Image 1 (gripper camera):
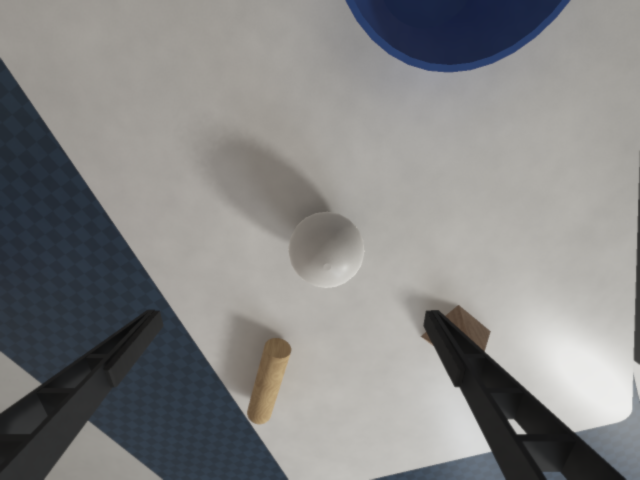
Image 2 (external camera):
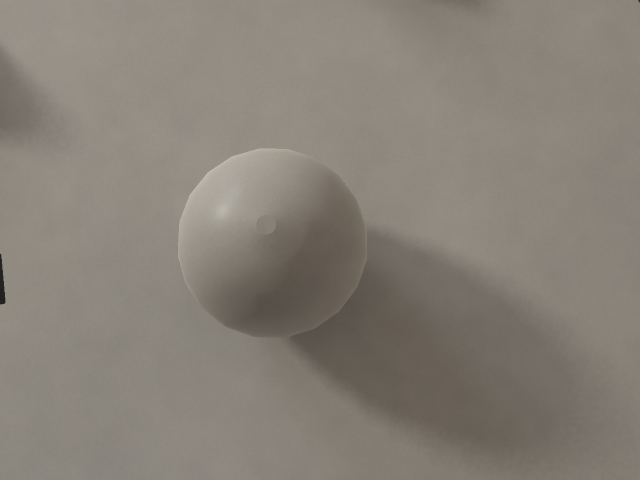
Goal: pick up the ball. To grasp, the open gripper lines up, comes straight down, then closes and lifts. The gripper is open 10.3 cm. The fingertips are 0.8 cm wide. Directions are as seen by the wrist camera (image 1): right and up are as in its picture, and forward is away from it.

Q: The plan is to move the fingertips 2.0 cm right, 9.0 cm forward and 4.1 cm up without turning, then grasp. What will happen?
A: A finger catches its edge, and pushes it aside.

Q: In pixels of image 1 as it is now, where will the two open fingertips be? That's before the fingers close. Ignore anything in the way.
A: (260, 225) and (406, 225)

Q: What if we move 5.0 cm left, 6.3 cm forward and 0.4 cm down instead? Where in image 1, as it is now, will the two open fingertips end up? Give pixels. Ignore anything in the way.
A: (137, 296) and (305, 296)

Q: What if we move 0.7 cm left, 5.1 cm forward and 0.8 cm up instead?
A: (198, 278) and (379, 279)

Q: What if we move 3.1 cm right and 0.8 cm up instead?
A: (242, 296) and (503, 296)

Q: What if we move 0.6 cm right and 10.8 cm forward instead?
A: (246, 279) and (381, 280)
